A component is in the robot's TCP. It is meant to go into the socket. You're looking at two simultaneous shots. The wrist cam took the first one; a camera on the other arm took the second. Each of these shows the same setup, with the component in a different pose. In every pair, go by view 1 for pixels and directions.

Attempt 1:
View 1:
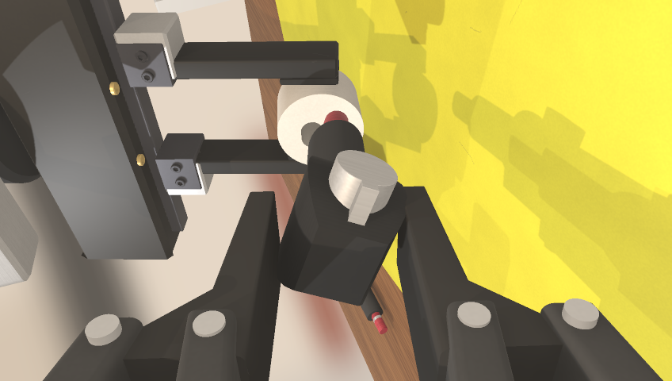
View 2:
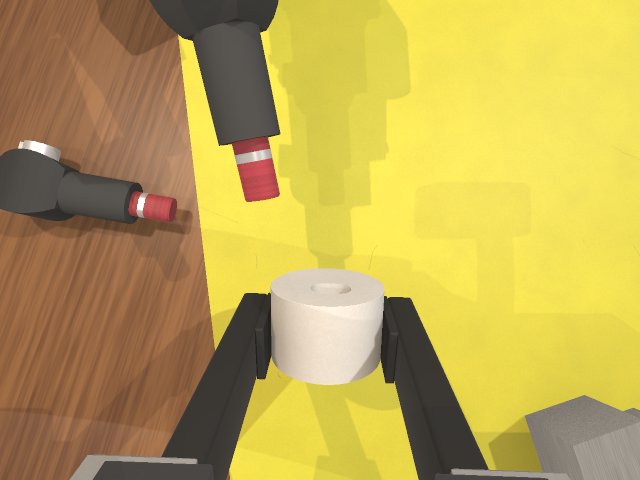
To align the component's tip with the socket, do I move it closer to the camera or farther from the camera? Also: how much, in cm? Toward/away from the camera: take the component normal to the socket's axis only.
Farther, 2.02 cm

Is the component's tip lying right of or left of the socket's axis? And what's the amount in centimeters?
Right, 0.82 cm

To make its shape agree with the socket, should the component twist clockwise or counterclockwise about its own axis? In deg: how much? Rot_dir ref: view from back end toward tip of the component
Counterclockwise, 20 deg

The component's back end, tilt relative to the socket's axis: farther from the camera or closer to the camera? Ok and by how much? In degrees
Closer, 11 deg
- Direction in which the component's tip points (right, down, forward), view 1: [-0.02, -0.51, 0.86]
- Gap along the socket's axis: 2.48 cm

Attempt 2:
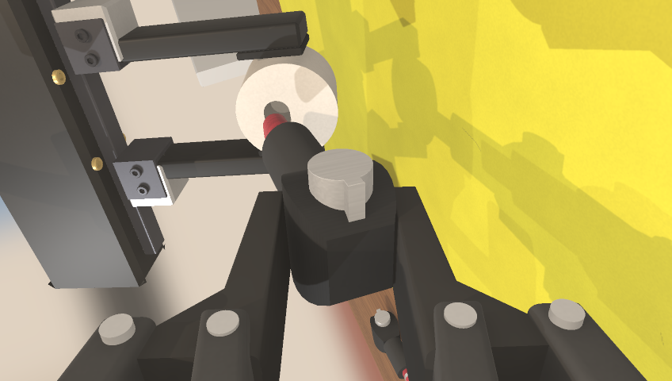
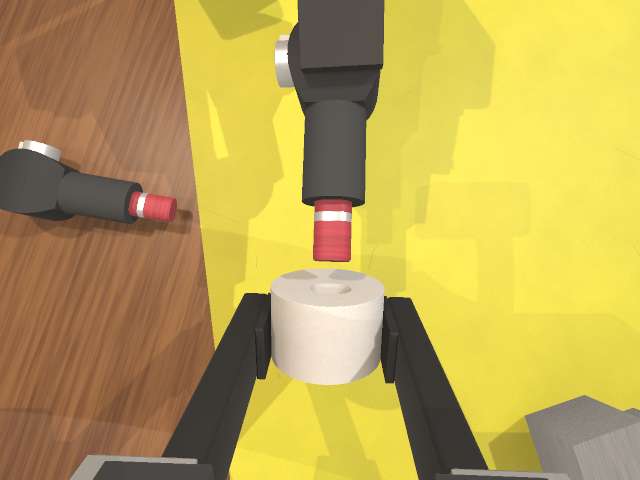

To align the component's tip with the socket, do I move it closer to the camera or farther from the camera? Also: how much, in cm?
Closer, 0.01 cm

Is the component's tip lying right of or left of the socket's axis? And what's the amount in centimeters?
Left, 0.02 cm

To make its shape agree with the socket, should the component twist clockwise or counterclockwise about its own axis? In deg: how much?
Counterclockwise, 5 deg

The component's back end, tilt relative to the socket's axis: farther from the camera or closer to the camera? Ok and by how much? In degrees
Closer, 7 deg
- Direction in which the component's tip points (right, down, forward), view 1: [-0.34, -0.49, 0.80]
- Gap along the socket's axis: 0.83 cm

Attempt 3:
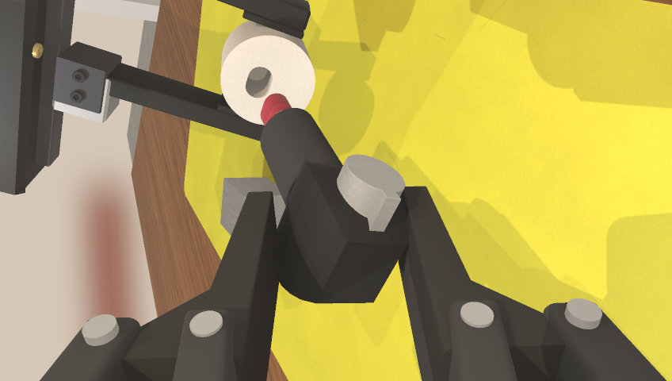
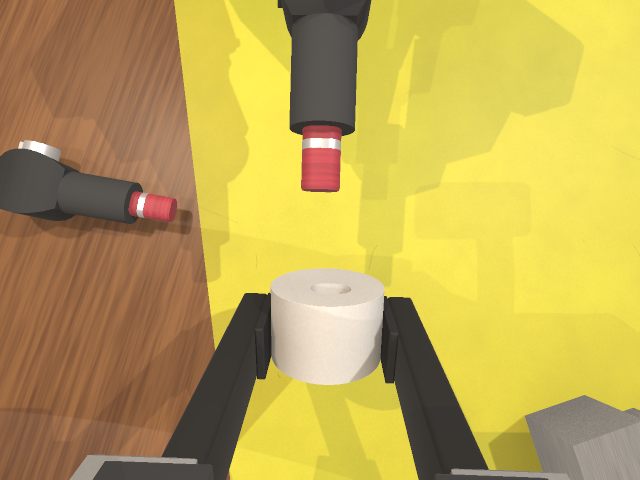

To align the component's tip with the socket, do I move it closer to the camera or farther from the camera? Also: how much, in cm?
Farther, 0.23 cm

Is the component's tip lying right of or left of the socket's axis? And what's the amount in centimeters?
Right, 0.37 cm

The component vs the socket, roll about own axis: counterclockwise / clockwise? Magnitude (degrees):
0 deg

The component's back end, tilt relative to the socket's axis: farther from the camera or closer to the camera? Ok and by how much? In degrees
Farther, 5 deg
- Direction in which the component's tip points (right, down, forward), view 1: [-0.34, -0.59, 0.73]
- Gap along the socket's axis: 2.78 cm

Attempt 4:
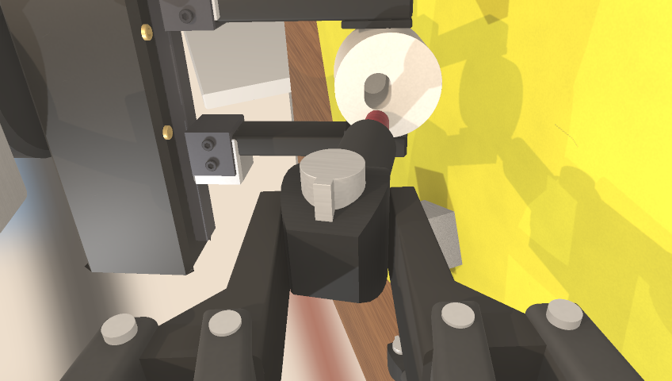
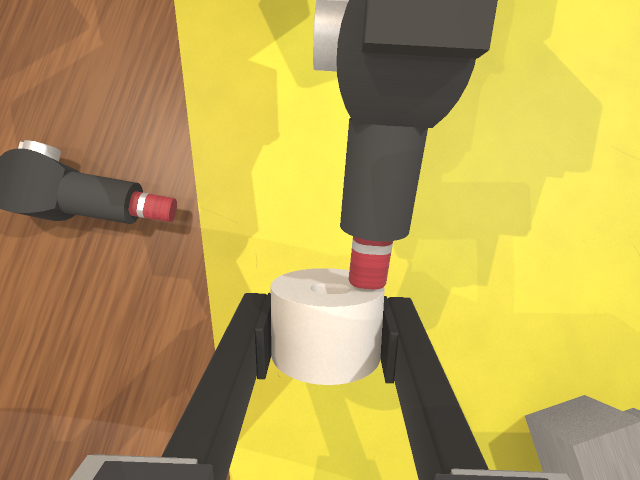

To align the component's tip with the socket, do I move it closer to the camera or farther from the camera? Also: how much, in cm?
Closer, 0.99 cm

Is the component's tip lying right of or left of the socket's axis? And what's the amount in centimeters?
Left, 0.29 cm

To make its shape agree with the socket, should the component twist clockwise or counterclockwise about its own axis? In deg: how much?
0 deg
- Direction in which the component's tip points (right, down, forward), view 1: [0.22, -0.51, 0.83]
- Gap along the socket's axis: 0.23 cm

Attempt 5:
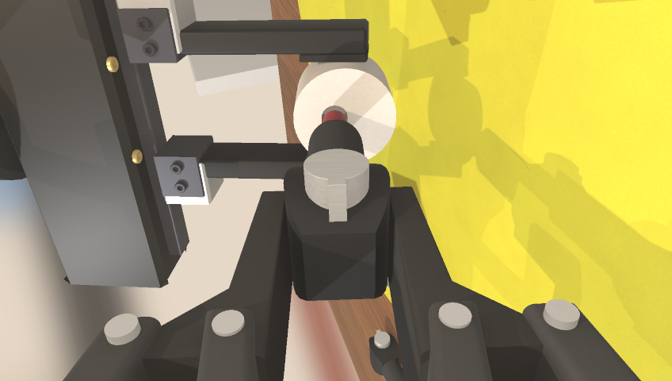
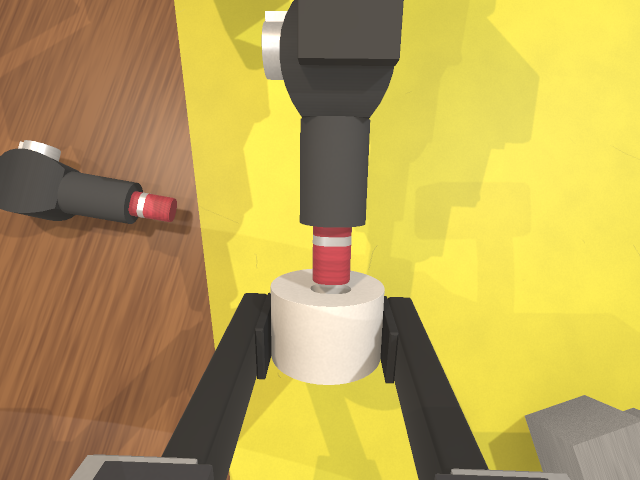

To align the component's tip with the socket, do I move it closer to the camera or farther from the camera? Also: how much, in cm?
0.00 cm

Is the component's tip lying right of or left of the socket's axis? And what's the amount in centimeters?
0.00 cm

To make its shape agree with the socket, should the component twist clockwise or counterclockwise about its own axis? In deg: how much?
0 deg

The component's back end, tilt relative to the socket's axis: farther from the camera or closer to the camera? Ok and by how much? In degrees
0 deg
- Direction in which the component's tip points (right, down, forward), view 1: [-0.02, -0.51, 0.86]
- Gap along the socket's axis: 0.24 cm
